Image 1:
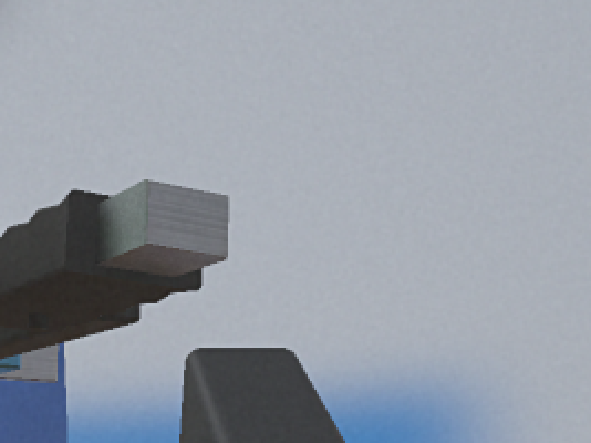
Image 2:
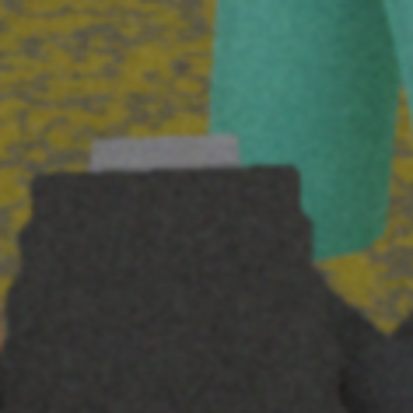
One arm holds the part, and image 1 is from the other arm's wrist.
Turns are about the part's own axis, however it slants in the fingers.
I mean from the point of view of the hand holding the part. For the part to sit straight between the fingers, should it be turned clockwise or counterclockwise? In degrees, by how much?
2° clockwise
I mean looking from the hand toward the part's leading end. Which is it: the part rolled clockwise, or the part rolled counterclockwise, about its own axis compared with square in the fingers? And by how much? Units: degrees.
2° counterclockwise
